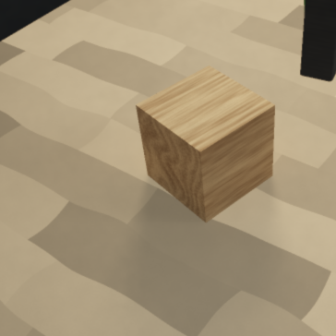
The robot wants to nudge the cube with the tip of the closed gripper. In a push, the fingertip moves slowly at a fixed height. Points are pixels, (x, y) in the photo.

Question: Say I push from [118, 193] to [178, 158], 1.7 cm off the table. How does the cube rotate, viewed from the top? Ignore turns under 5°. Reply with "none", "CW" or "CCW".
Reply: CW
